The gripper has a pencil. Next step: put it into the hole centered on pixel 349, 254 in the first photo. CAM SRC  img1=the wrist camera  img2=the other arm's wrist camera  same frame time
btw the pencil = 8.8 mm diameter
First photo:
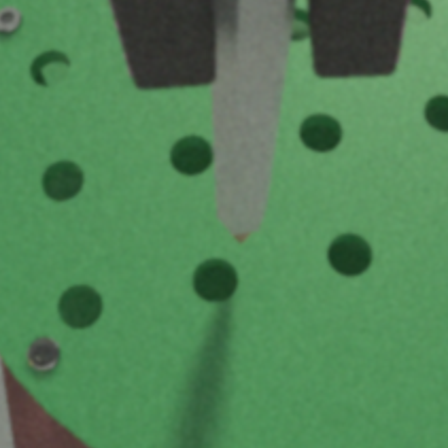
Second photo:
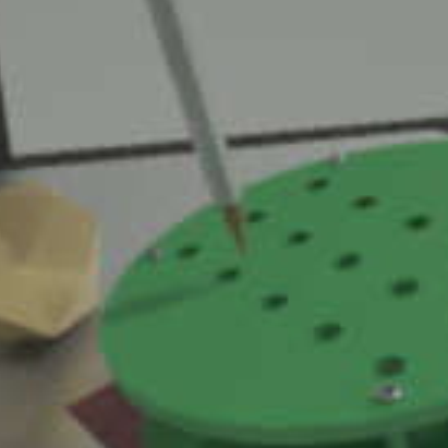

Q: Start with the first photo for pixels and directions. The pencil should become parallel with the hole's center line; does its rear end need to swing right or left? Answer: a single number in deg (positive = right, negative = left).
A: -2

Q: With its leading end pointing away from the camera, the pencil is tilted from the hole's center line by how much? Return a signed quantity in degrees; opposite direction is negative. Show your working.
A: Leading end at [240, 241]
50 mm back along its center line: [245, 144]
If it were straight, that would be at [236, 129]
The difference has a component of 13.8 px closer to the camera
At about 6.56 px/mm, that's 13.8 / 6.56 = 2.1 mm
Its rear end leans asin(2.1 / 50) = 2° that way, so its leading end points farther from the camera
Answer: 2

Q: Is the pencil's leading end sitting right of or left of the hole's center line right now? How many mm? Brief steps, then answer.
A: Leading end at [240, 241], hole at [349, 254]
Gap along the axis ≈ 5.6 mm
Pushed straight in, it lands at [240, 250]
Its miss has a component of 108.7 px left
Scale that way ≈ 5.04 px/mm
Offset = 108.7 / 5.04 = 21.6 mm
Answer: left, 21.6 mm
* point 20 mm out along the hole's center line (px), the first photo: [361, 221]
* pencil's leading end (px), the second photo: [246, 257]
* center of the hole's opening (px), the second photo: [273, 301]
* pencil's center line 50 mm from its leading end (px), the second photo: [193, 91]
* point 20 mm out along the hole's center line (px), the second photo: [257, 238]
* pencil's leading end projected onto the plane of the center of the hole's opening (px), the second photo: [250, 274]

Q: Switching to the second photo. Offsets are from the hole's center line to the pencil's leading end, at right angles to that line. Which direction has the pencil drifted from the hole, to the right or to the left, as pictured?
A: It has drifted to the left.

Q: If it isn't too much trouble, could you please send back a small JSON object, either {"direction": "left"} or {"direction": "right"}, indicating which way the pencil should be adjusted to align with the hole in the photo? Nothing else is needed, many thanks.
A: {"direction": "right"}

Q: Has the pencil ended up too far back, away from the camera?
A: Yes

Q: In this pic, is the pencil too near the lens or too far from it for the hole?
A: Too far
